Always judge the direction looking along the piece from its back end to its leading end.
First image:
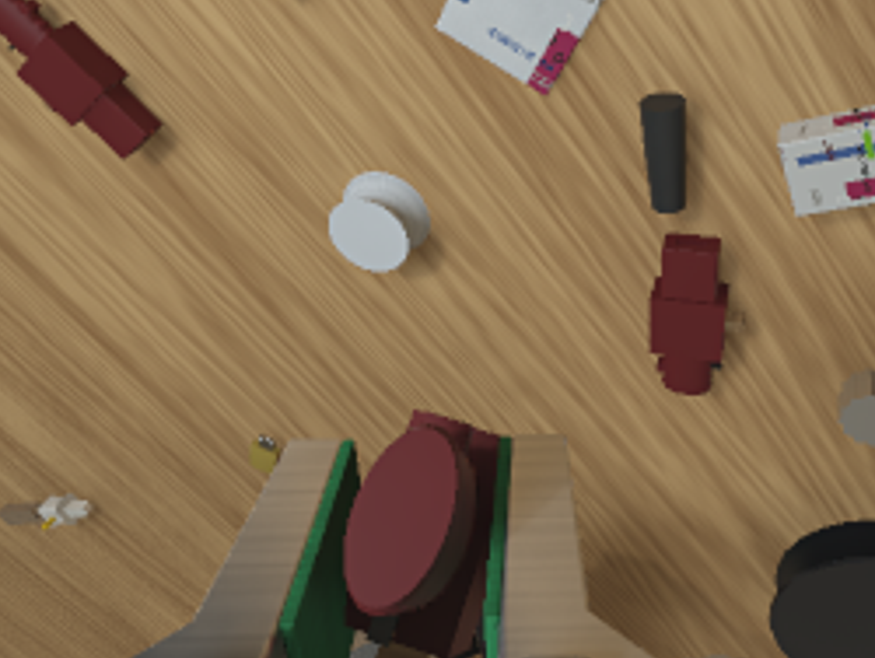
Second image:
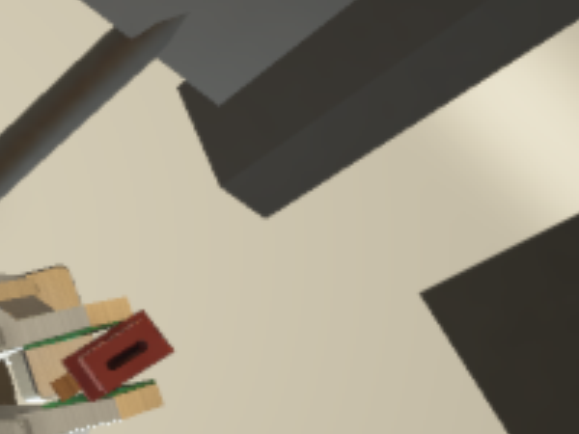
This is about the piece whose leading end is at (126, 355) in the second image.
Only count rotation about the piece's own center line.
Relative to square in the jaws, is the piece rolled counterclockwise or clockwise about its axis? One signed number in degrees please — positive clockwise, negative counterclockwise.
18

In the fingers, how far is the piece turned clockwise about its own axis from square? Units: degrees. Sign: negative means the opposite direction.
18
